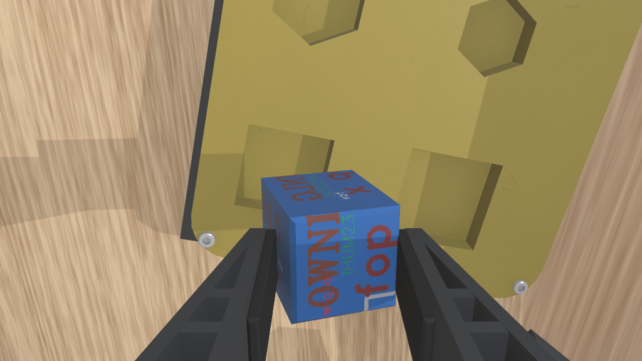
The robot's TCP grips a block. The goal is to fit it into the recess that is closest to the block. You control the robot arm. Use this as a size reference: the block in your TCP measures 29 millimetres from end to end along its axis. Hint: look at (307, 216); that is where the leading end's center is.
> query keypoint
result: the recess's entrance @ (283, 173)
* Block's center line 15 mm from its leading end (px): (325, 239)
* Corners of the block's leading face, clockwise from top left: (264, 180), (346, 172), (345, 249), (267, 260)
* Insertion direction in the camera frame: [-0.10, -0.34, 0.94]
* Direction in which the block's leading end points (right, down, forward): [-0.30, -0.28, 0.91]
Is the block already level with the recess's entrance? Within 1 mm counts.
No
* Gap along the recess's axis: 20.9 mm
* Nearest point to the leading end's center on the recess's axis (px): (286, 200)
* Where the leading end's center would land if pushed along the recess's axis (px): (301, 187)
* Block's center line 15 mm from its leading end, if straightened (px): (311, 243)
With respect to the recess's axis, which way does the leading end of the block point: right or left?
Left
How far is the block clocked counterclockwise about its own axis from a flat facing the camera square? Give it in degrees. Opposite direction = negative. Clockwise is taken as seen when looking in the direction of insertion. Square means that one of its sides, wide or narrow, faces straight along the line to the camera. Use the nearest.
-35.4
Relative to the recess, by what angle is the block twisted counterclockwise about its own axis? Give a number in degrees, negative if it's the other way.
+12.0
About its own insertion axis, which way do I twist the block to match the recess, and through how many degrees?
Clockwise, through 12.0 degrees.
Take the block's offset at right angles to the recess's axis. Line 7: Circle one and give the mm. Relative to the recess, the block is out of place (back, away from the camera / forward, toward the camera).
Back, away from the camera, 5.0 mm
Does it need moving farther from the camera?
No.
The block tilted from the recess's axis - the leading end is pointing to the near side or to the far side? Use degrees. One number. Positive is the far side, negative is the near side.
+1.2
